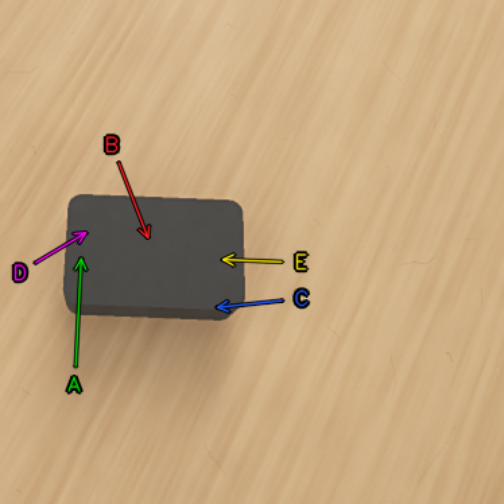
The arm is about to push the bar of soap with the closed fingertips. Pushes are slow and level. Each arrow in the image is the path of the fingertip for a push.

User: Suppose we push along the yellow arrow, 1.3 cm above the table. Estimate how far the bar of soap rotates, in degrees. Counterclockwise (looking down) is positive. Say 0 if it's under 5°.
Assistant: 0
